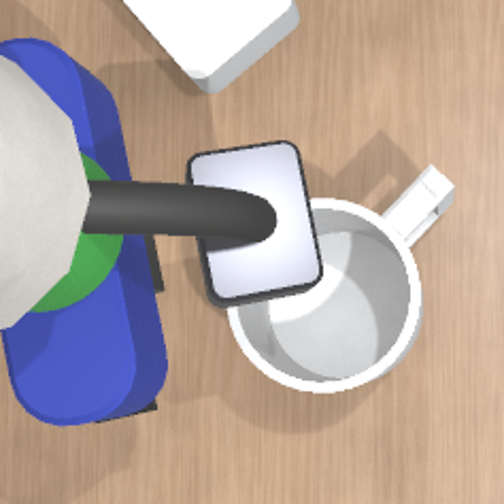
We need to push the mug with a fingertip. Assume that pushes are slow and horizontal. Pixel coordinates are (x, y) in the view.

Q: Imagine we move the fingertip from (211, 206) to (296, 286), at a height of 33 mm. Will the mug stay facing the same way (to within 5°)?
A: No.
